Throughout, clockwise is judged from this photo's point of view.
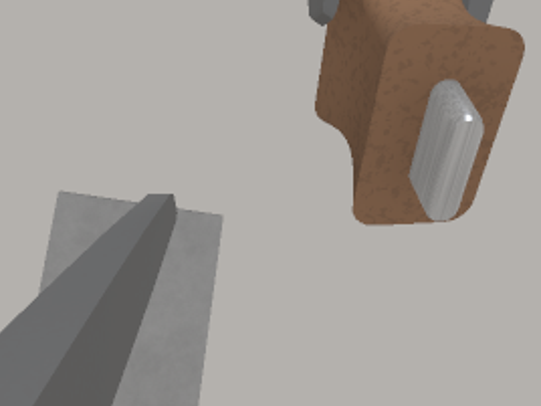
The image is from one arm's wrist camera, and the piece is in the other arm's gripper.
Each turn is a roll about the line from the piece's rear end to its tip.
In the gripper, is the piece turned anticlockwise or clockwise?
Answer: anticlockwise
